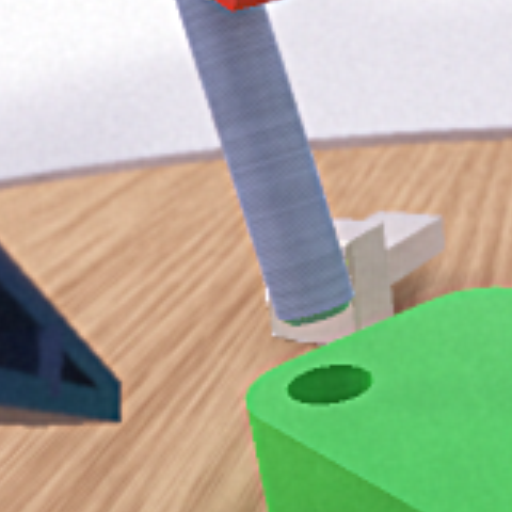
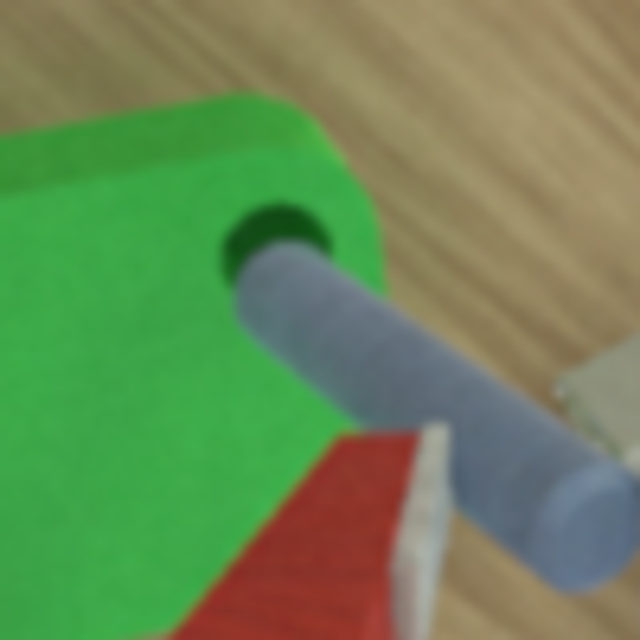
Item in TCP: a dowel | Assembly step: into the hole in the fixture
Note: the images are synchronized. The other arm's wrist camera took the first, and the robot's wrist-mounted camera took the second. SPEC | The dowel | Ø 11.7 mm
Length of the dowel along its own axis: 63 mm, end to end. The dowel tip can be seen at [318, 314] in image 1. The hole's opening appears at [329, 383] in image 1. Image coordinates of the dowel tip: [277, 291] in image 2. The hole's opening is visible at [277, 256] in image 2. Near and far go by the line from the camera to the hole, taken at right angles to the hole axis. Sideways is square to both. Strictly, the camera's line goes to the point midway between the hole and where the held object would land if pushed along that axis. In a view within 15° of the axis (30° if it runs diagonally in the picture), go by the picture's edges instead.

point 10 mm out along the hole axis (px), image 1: [320, 323]

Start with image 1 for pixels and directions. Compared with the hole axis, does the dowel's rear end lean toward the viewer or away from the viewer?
away

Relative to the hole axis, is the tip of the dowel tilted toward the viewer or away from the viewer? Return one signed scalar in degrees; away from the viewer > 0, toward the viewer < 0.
-10
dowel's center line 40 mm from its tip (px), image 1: [233, 43]
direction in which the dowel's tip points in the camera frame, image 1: [0.29, 0.88, 0.37]
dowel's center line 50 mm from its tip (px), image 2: [519, 474]
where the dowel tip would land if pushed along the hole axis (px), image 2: [253, 246]
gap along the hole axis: 12.6 mm
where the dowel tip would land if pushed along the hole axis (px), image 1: [330, 392]

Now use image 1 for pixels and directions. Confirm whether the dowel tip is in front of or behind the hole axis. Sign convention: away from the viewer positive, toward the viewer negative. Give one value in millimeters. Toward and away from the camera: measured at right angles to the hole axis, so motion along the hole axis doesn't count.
-3.0

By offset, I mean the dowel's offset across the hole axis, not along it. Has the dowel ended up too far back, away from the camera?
No
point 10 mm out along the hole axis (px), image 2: [296, 291]

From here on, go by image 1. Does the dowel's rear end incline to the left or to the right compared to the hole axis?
left

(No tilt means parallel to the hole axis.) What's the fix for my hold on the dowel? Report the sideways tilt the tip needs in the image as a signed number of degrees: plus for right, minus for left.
-8°

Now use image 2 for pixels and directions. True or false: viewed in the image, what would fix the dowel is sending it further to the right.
True

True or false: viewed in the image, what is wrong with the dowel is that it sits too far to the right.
False
